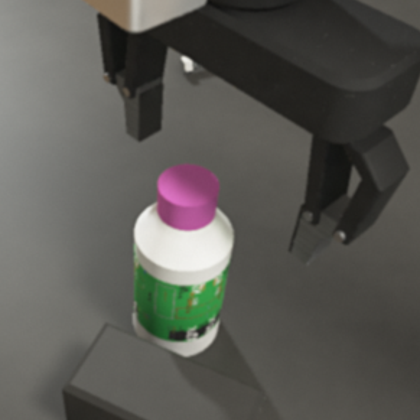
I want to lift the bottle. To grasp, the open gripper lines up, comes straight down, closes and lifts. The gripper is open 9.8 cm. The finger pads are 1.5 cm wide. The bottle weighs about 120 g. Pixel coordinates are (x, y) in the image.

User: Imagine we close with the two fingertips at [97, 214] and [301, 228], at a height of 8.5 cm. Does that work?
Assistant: Yes.
